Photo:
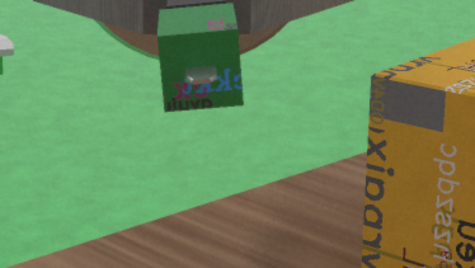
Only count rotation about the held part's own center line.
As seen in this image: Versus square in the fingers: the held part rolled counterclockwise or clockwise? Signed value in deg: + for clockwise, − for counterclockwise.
-5.4
